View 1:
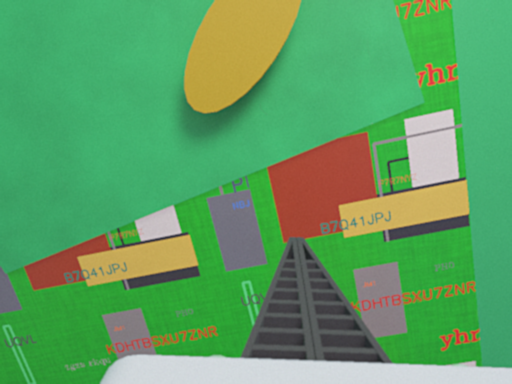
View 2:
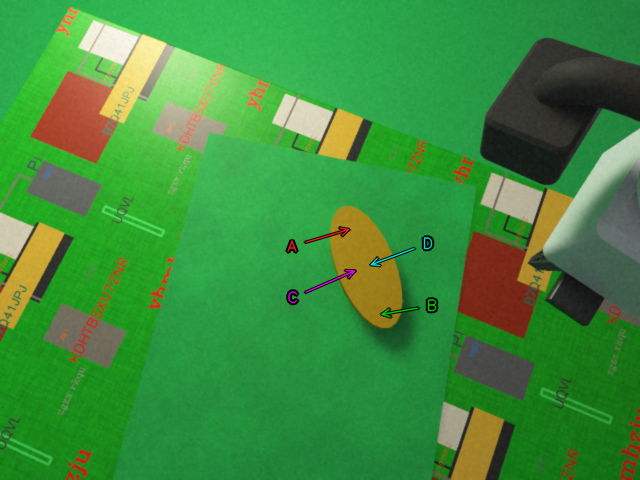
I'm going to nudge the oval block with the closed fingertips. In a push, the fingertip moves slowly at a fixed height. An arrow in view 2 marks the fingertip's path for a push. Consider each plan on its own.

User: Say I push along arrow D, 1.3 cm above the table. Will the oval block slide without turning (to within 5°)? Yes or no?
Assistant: Yes

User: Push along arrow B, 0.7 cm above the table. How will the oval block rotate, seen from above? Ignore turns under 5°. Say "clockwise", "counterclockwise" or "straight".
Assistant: clockwise

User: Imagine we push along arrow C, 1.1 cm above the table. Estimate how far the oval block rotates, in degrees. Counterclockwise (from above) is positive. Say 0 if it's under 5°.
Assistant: 0
